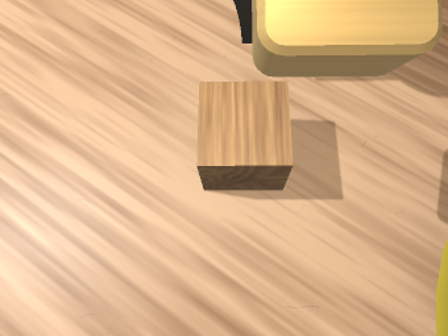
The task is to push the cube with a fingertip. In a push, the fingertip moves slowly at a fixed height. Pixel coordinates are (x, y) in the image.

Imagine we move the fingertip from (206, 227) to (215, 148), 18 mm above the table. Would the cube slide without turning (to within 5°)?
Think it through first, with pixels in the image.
In the image, it goes mostly up.
The center of mass is at (243, 138).
The push's line passes left of the center of mass.
Pushing up, left of the center of mass, turns it clockwise.
Answer: No.
